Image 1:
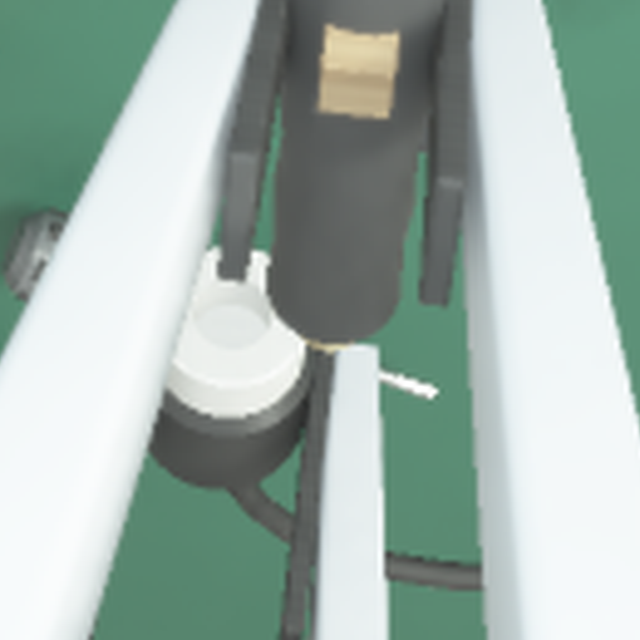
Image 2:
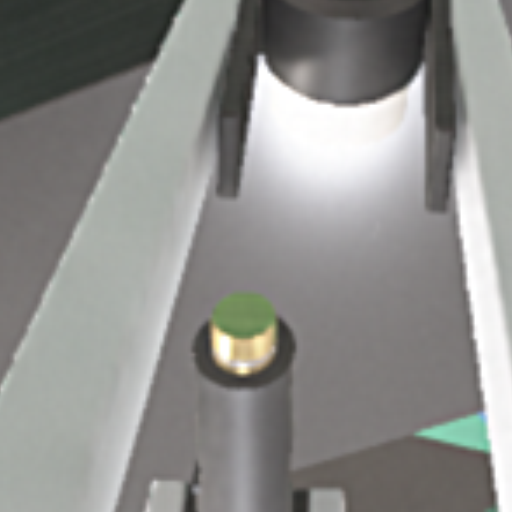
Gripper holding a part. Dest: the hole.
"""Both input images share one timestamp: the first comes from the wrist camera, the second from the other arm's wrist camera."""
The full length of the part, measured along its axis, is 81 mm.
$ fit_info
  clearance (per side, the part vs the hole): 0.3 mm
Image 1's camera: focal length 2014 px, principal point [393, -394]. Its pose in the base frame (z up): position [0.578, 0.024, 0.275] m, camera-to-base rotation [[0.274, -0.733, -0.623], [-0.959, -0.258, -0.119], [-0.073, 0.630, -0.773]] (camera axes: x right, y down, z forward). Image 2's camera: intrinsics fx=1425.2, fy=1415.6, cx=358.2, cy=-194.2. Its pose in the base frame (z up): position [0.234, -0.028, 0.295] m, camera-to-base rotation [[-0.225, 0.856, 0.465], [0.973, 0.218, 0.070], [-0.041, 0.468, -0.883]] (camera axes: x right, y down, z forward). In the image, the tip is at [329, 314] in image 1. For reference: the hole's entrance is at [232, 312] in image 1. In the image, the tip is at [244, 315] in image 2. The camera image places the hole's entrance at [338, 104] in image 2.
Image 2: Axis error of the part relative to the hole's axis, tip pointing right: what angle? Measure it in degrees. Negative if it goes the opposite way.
-1.7
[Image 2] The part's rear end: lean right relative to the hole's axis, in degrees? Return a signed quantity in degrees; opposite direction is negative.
1.7
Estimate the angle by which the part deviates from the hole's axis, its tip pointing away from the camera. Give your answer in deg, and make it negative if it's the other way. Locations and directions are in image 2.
0.0
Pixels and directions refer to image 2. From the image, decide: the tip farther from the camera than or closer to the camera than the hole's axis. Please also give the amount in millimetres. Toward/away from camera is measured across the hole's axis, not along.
Closer, 13.8 mm
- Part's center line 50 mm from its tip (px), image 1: [364, 14]
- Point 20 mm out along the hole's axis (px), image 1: [243, 217]
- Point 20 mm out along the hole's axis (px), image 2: [331, 213]
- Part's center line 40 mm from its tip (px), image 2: [245, 505]
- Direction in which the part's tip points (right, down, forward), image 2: [0.03, -0.88, -0.47]
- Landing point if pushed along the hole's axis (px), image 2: [248, 170]
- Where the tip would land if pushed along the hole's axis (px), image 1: [308, 437]
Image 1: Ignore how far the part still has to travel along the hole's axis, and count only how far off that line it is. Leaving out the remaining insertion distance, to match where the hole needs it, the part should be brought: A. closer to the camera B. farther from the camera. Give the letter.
B
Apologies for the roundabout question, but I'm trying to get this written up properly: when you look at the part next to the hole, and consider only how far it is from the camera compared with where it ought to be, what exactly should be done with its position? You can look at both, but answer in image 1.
Move it farther from the camera
